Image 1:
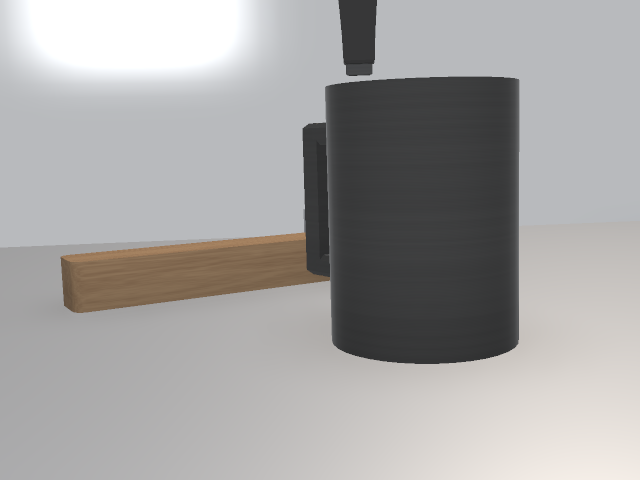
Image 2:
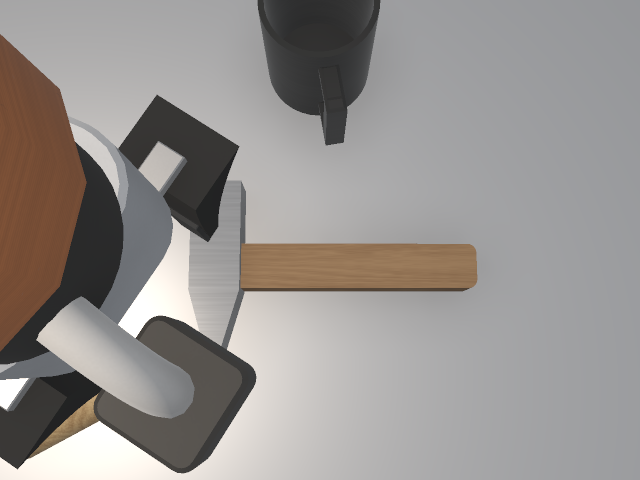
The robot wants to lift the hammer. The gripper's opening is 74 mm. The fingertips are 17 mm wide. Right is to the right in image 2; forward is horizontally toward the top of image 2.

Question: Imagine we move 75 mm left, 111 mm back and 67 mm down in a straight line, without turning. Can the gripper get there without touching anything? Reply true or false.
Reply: true
